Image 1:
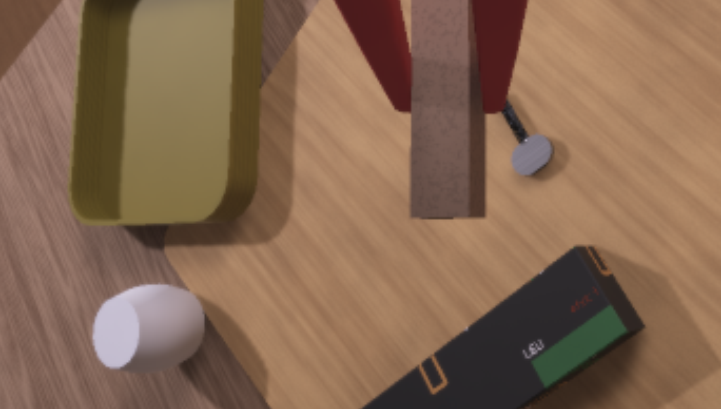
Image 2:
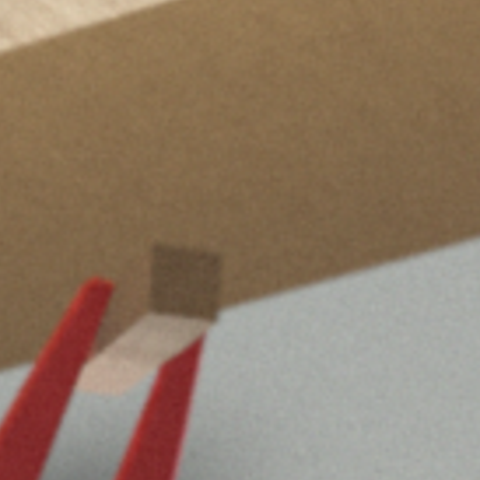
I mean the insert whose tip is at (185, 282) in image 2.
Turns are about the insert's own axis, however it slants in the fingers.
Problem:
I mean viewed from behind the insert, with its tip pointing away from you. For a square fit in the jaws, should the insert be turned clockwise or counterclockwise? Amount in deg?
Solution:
counterclockwise, 12°
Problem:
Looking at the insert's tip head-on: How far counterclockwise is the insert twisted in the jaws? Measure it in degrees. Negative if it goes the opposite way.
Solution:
12
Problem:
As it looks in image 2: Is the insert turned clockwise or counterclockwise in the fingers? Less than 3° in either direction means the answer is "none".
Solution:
counterclockwise
